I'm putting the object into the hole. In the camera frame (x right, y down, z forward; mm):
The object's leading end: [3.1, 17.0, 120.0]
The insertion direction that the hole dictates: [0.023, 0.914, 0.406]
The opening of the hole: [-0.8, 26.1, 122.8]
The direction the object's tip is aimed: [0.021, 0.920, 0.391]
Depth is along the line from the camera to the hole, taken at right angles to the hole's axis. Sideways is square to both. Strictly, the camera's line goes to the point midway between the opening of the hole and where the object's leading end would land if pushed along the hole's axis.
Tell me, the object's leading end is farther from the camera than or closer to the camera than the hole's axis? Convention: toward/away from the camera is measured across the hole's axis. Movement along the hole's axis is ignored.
farther
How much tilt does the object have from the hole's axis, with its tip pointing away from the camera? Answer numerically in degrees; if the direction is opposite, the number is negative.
-1
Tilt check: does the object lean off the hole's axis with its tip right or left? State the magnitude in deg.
0 degrees
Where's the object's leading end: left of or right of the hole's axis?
right
